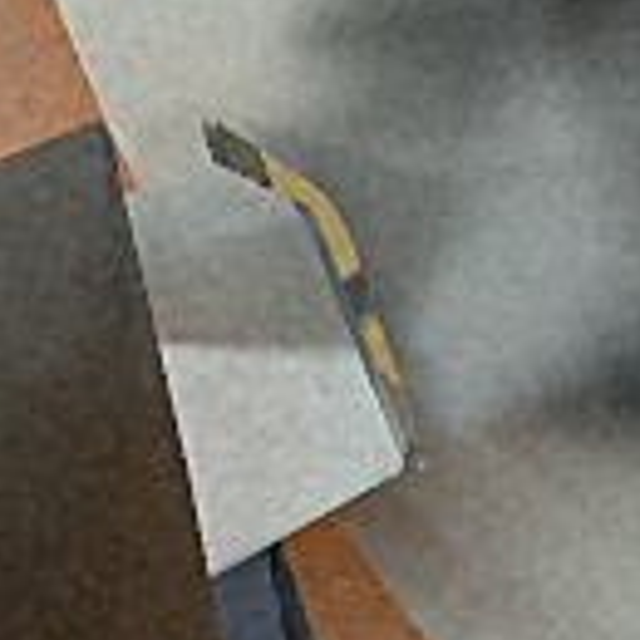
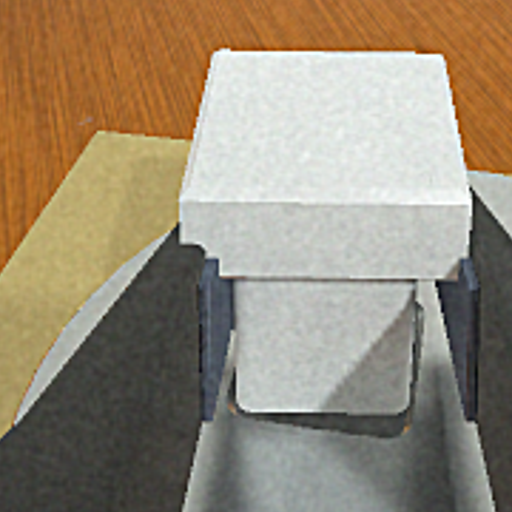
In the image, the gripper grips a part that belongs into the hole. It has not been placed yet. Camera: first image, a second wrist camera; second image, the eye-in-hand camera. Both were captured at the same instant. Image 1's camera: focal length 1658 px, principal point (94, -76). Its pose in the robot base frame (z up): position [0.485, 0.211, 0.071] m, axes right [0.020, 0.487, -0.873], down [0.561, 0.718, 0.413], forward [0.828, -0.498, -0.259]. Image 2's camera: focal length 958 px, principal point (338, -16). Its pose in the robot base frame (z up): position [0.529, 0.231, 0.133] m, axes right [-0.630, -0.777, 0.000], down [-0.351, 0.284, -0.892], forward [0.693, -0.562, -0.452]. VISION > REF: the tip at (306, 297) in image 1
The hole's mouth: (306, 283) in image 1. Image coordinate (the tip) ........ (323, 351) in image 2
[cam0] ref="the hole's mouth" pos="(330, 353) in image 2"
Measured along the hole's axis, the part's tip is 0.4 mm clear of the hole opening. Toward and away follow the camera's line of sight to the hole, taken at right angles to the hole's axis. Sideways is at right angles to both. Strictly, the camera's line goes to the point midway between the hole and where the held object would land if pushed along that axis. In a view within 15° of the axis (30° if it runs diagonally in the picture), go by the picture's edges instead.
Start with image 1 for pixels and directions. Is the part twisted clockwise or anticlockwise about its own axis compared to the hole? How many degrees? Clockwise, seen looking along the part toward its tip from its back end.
9.9 deg anticlockwise
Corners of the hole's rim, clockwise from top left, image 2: (269, 283), (420, 303), (403, 436), (228, 410)
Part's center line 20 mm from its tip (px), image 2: (325, 223)
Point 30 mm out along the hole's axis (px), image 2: (329, 157)
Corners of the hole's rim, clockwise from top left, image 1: (200, 117), (335, 208), (425, 469), (283, 344)
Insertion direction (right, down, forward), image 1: [0.87, -0.41, 0.26]
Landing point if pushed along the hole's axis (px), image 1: (312, 294)
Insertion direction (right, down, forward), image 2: [0.00, 0.89, 0.45]
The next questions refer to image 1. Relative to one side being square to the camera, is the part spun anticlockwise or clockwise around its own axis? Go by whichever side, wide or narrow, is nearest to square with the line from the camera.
Clockwise
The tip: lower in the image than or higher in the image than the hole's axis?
Lower
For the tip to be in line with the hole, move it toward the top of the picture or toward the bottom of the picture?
Up
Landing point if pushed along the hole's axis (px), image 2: (323, 354)
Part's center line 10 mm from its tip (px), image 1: (181, 363)
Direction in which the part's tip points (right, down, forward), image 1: [0.88, -0.40, 0.25]
